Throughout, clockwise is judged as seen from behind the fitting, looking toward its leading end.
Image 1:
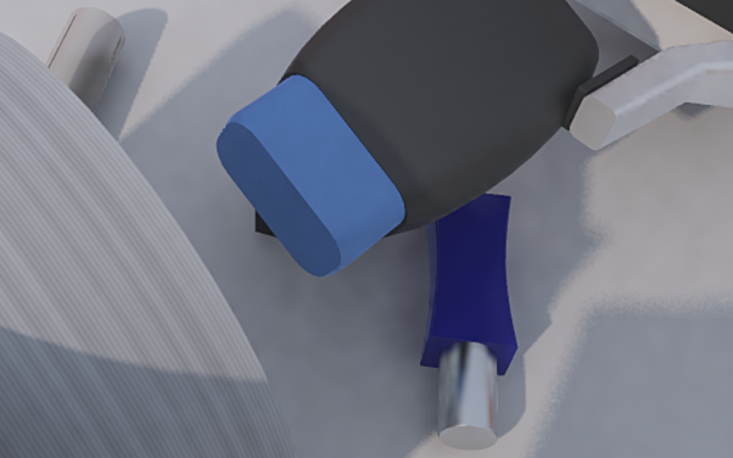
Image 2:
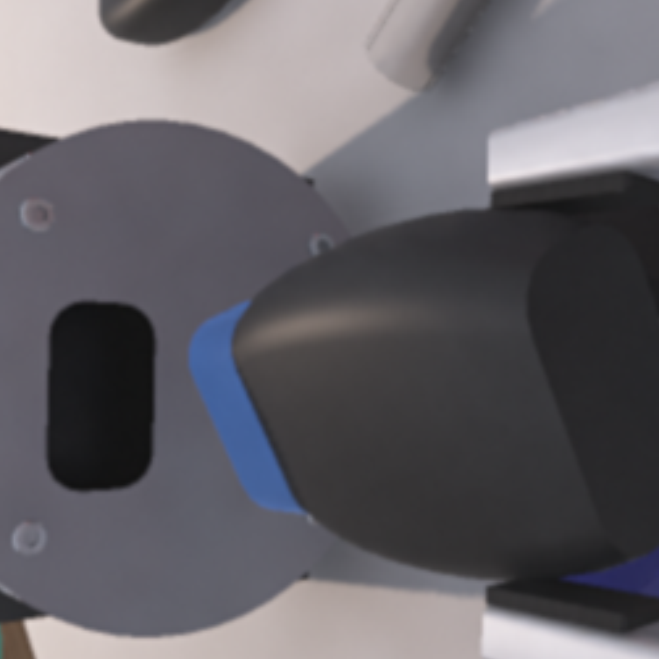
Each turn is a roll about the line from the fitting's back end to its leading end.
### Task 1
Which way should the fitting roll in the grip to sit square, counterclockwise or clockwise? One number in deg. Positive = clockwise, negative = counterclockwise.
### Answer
26
